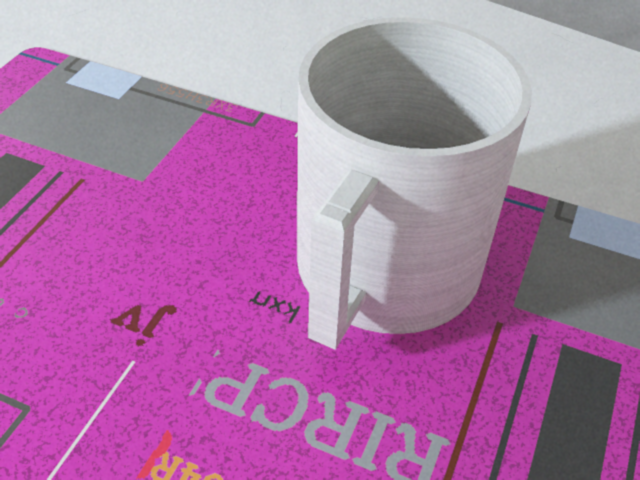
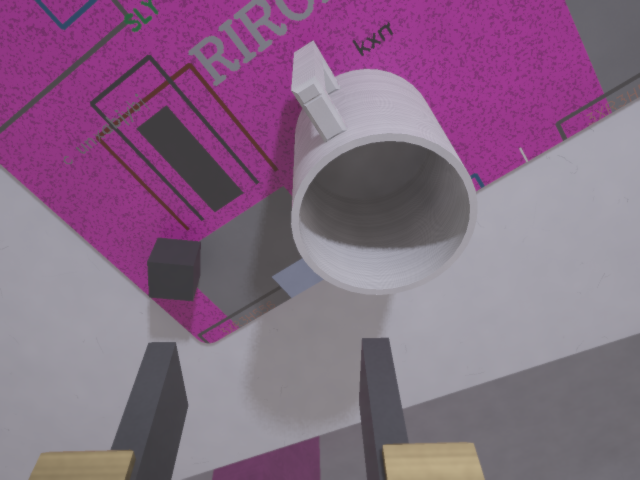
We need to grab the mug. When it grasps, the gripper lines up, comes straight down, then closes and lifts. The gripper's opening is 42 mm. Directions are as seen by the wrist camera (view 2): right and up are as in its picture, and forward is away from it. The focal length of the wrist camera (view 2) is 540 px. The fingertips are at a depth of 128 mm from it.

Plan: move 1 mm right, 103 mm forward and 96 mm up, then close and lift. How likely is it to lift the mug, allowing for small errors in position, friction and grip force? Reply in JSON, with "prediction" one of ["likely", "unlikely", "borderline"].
{"prediction": "borderline"}
